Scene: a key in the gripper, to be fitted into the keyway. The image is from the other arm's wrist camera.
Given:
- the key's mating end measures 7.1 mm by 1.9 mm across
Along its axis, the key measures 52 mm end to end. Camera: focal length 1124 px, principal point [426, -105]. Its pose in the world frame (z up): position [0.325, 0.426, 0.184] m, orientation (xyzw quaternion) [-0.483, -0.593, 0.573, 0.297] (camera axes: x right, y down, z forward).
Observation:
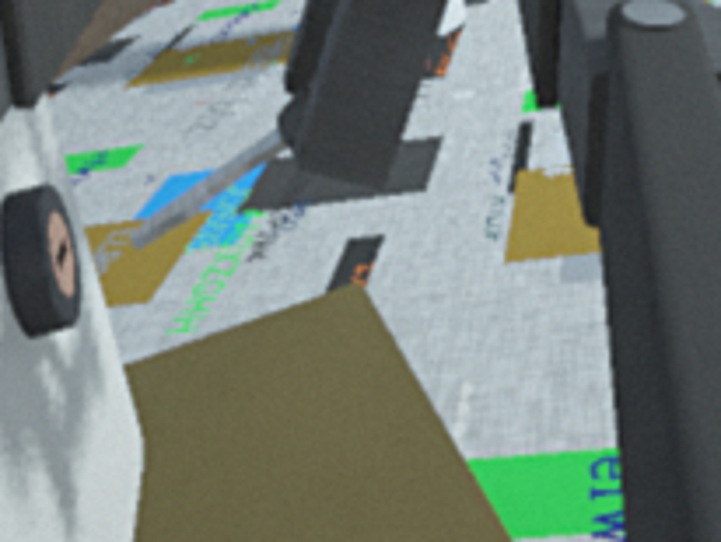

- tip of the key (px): [134, 243]
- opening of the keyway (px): [61, 253]
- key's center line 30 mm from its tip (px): [291, 132]
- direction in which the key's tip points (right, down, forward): [-0.82, 0.56, -0.14]
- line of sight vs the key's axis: 77 degrees
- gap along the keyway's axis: 11.4 mm
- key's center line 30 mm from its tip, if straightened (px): [318, 194]

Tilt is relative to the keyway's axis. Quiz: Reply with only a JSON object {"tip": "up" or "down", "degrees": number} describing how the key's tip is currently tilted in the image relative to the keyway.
{"tip": "down", "degrees": 21}

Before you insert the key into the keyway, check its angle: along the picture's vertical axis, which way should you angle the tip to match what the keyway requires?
Up

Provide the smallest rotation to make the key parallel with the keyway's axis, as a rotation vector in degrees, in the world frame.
[-18, -11, -4]

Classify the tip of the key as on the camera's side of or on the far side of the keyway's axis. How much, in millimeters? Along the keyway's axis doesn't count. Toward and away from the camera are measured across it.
Unclear from this view: somewhere between 6.0 mm to the camera's side and 4.0 mm to the far side. A closer look or another angle would help.

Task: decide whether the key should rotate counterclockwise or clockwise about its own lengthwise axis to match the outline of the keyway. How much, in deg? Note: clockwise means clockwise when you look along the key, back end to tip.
Hard to tell from this view: probably between 20 degrees clockwise and 16 degrees counterclockwise. A closer look or another angle would help.

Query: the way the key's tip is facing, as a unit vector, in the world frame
[0.55, -0.76, -0.35]
